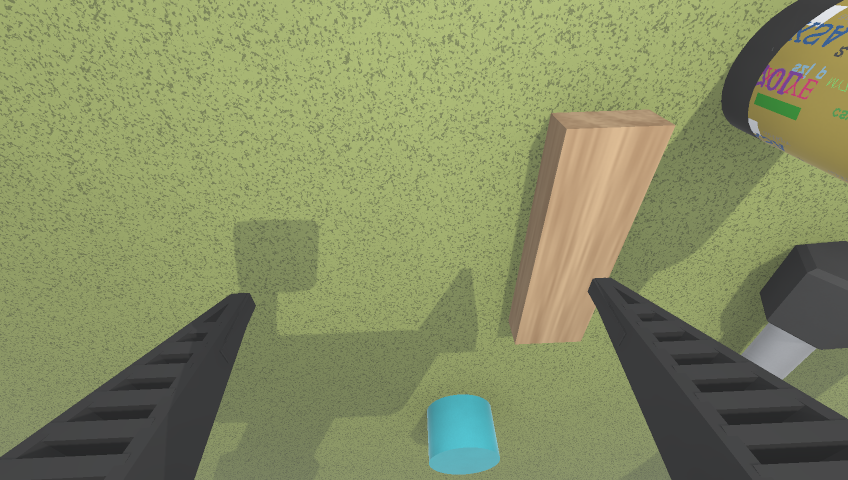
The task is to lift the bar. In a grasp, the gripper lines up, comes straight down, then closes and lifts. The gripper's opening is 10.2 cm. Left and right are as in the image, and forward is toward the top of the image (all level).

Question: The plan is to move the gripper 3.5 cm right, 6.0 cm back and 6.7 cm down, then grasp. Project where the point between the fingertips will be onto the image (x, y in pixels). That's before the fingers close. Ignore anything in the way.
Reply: (481, 276)

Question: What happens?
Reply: A finger hits the bar on the way in.
